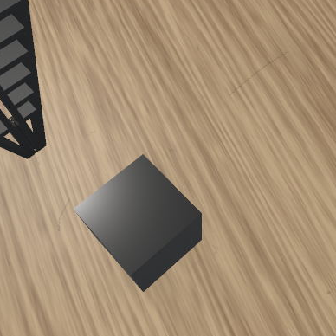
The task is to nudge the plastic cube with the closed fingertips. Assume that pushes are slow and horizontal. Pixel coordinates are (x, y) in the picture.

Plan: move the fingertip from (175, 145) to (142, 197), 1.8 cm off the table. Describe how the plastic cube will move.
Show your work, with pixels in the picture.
In the picture, it goes mostly down.
The center of mass is at (143, 225).
The push's line passes left of the center of mass.
Pushing down, left of the center of mass, turns it counterclockwise.
Answer: It slides, and turns counterclockwise by about 20° (seen from above).
